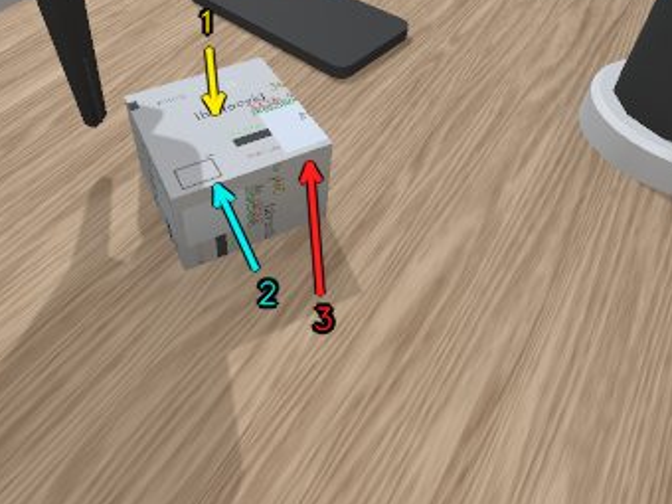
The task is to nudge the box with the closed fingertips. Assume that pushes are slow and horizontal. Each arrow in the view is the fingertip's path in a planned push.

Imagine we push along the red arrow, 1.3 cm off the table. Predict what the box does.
It slides, and turns counterclockwise by about 30° (seen from above).

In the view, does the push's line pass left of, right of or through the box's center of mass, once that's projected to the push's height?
Right of it

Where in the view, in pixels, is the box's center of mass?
[225, 156]

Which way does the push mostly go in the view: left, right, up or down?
up

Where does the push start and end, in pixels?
From [320, 292] to [309, 164]
